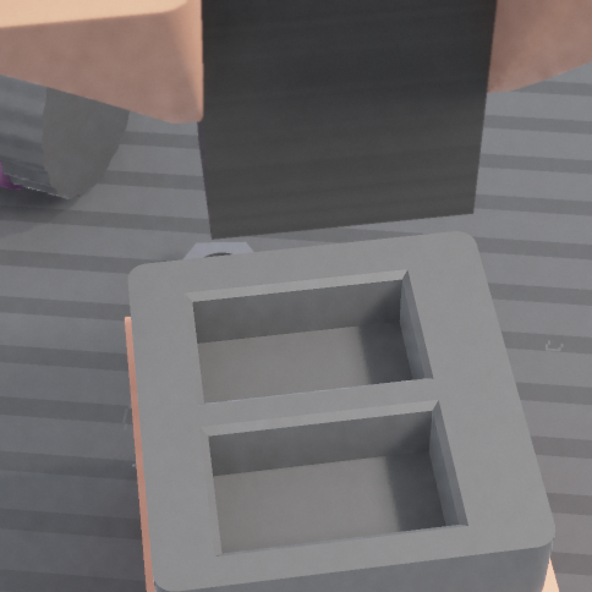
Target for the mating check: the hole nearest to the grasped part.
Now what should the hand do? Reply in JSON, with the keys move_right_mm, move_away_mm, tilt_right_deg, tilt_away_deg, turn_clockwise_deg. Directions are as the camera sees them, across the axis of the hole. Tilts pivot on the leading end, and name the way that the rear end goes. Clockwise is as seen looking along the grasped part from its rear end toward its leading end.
{"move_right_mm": -0.1, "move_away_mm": 1.3, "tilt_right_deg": 0, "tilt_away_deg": 0, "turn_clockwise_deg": 0}
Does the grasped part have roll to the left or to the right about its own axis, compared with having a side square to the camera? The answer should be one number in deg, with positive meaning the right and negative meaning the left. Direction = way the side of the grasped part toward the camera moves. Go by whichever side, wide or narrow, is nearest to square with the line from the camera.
9
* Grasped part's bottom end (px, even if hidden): [333, 180]
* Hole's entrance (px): [330, 475]
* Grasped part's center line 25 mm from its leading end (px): [335, 16]
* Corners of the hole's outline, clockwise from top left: [207, 431], [432, 406], [459, 520], [221, 549]
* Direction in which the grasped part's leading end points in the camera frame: [0.00, 0.63, 0.78]
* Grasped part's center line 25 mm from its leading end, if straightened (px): [333, 17]
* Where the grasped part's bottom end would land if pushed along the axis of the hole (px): [331, 482]
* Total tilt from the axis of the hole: 0 deg
